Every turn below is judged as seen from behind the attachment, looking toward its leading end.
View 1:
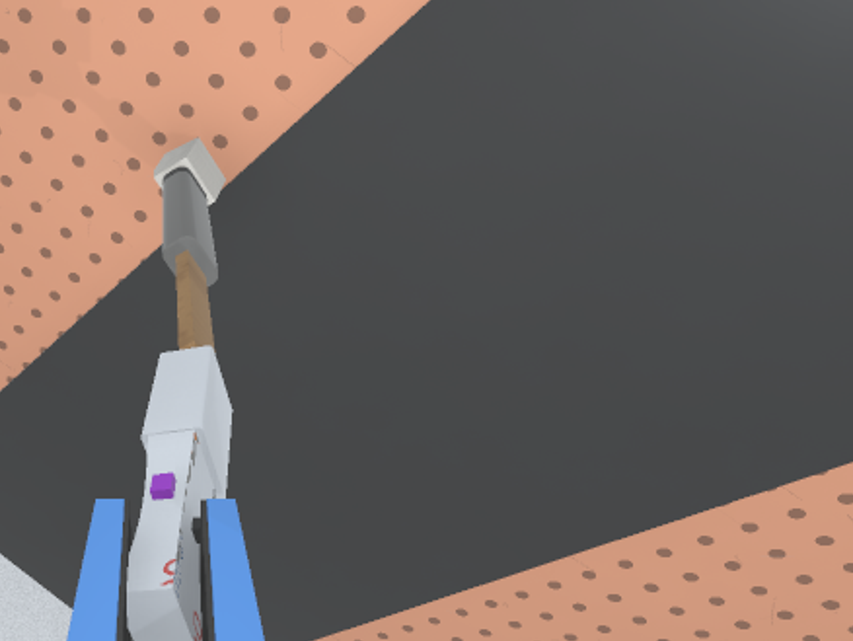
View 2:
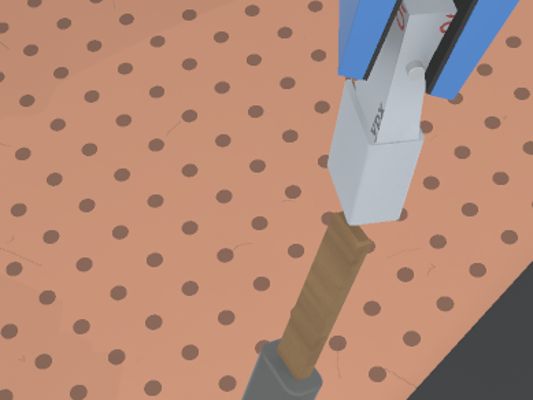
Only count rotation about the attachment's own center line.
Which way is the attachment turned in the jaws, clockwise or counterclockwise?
counterclockwise
